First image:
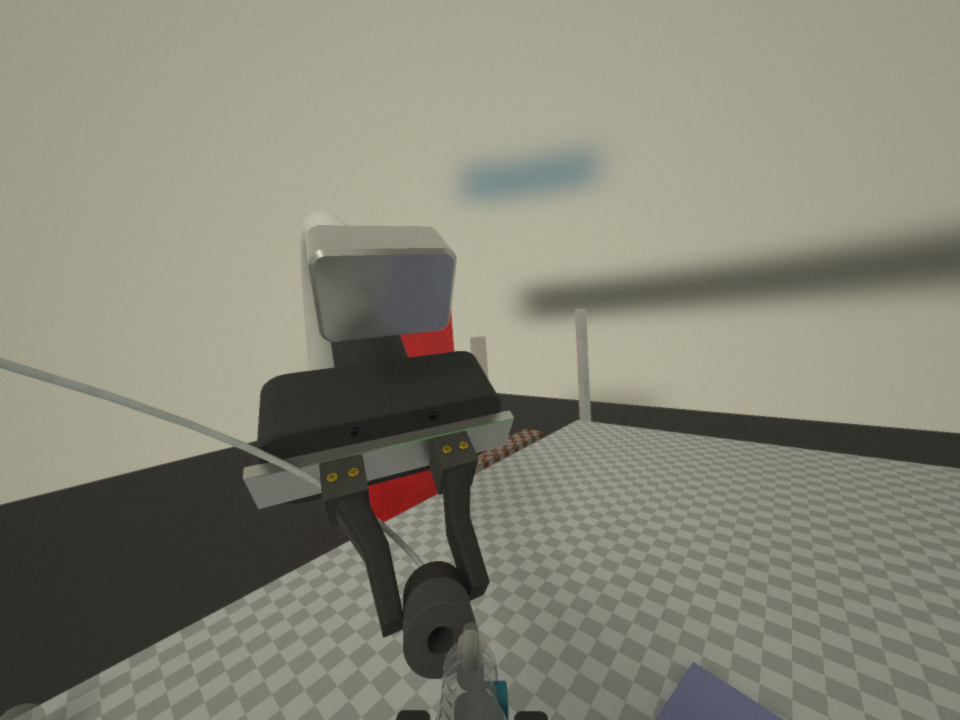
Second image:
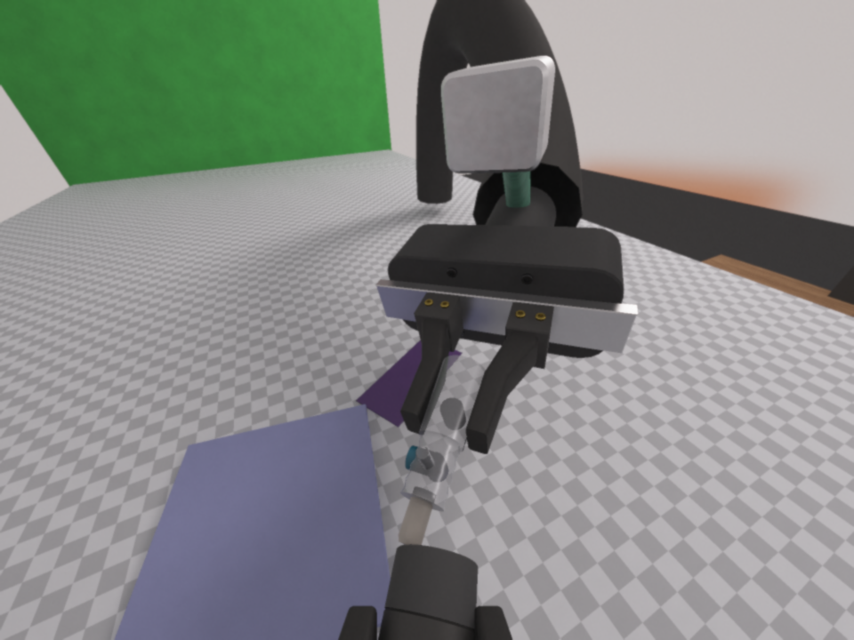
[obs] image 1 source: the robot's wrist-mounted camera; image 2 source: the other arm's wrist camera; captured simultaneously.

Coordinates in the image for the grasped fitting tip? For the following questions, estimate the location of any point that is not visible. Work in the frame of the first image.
(470, 639)
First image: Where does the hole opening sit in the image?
(441, 641)
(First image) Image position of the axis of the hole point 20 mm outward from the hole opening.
(449, 702)
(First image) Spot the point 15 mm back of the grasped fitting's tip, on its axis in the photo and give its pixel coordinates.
(470, 677)
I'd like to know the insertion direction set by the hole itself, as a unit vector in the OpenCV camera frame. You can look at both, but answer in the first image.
[-0.21, 0.03, 0.98]
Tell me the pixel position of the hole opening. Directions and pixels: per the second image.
(436, 557)
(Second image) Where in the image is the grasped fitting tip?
(407, 545)
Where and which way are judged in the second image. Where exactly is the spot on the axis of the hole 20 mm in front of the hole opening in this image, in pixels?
(446, 481)
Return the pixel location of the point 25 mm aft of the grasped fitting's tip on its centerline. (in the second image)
(435, 458)
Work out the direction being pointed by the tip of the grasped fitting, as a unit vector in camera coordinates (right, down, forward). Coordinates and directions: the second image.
[-0.34, 0.73, -0.59]
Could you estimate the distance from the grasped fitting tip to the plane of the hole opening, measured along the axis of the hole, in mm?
1.4
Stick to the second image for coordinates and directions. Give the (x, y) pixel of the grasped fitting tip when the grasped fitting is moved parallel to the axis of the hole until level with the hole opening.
(406, 551)
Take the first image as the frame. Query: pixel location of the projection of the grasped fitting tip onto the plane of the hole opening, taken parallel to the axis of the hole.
(469, 636)
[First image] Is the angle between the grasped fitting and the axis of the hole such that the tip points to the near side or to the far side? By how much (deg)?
8° to the far side
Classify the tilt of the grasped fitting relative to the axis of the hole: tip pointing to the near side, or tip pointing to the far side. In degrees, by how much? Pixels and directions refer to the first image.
8° to the far side
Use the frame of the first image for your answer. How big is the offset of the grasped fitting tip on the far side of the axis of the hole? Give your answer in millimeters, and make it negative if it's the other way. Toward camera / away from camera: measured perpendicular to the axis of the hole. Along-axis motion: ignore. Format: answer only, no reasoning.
1.7
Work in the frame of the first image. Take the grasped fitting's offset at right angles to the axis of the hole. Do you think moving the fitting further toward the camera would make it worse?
No
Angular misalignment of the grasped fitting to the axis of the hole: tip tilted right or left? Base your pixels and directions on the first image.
Right
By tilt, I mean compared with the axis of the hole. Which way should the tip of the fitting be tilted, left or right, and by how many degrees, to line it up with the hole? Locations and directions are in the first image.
Left, 9 degrees
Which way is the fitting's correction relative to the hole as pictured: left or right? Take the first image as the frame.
Left
